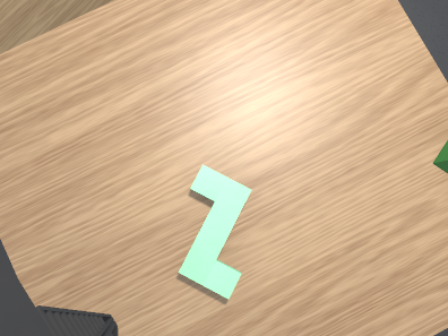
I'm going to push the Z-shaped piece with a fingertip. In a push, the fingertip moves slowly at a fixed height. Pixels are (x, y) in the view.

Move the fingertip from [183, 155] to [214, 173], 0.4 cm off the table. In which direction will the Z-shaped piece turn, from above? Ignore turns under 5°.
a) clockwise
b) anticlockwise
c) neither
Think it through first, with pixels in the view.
In the view, it goes mostly right.
The center of mass is at [215, 230].
The push's line passes above the center of mass.
Pushing right, above the center of mass, turns it clockwise.
Answer: a
